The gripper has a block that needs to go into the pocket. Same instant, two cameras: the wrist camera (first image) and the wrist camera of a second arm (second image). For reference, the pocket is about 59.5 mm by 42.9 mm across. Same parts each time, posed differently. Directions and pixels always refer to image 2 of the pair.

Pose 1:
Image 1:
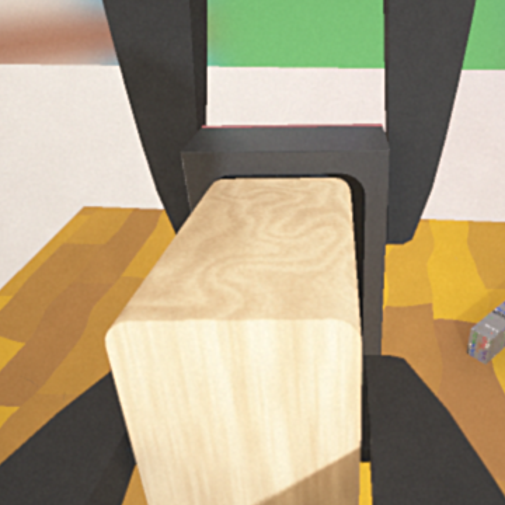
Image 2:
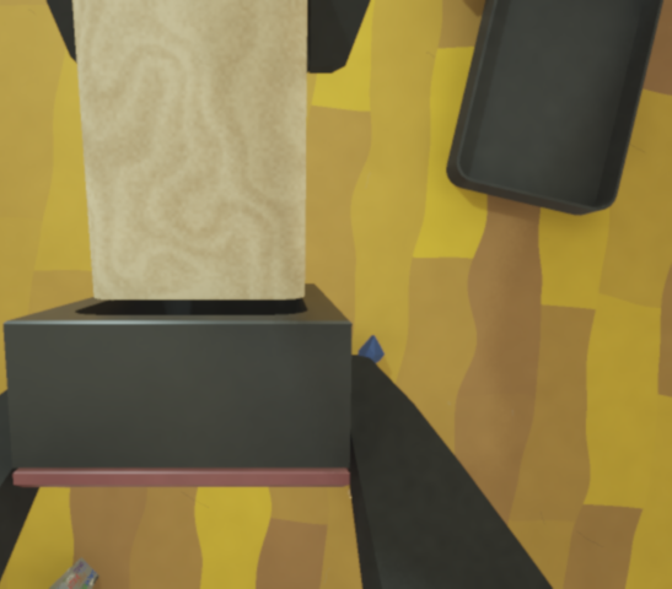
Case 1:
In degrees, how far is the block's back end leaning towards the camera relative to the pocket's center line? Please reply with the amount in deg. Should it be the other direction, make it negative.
3

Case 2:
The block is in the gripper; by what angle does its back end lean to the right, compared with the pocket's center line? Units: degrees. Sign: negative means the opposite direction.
-1

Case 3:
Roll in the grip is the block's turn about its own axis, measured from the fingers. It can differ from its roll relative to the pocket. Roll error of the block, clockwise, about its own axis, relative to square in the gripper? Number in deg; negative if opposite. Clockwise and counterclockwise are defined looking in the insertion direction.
0

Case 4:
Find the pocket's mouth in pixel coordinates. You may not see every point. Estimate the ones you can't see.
[211, 295]

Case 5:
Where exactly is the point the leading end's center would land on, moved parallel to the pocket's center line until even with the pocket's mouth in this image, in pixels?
[217, 296]

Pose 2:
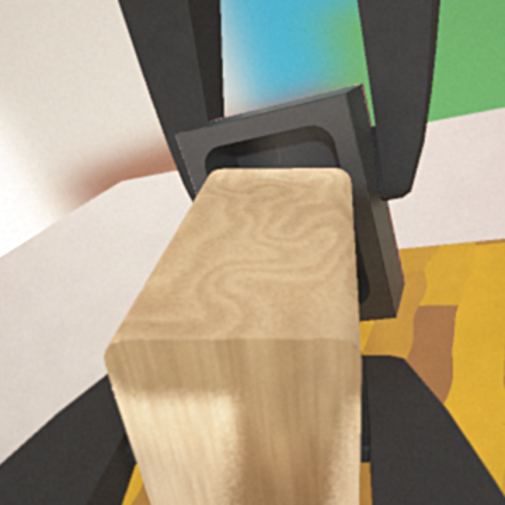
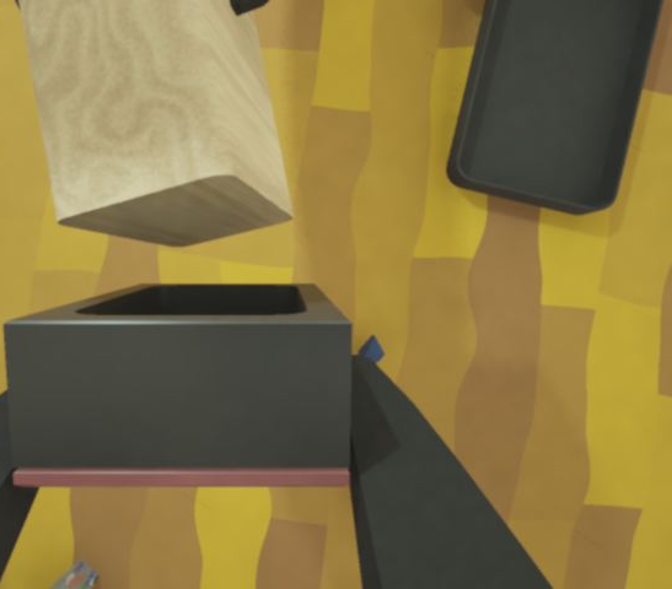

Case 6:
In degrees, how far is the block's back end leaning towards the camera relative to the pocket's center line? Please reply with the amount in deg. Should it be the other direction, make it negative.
-10

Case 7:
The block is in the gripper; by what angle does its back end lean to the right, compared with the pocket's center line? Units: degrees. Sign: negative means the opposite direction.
-9

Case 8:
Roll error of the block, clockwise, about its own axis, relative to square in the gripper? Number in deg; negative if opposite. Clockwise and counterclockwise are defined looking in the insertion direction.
0

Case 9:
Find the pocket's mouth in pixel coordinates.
[211, 295]

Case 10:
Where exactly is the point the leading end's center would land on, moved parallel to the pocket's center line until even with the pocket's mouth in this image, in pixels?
[198, 294]
